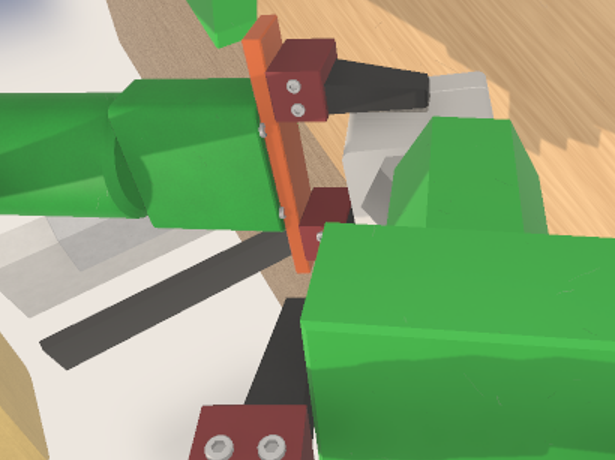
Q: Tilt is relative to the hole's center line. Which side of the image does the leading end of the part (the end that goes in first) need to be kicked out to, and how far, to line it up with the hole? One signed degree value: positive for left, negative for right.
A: 3°

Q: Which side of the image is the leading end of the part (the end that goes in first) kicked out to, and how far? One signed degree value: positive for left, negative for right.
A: -3°

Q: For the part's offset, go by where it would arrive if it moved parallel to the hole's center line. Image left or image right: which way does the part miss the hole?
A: Image right

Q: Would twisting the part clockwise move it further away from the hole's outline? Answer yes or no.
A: Yes

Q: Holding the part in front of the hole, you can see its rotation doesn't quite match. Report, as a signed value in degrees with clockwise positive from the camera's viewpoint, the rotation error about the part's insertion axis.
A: +7 degrees

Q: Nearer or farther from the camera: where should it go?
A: farther

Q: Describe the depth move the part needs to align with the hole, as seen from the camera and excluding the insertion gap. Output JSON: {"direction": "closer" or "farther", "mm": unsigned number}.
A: {"direction": "farther", "mm": 16.4}

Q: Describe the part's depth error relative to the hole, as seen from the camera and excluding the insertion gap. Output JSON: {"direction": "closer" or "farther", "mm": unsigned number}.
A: {"direction": "closer", "mm": 16.4}
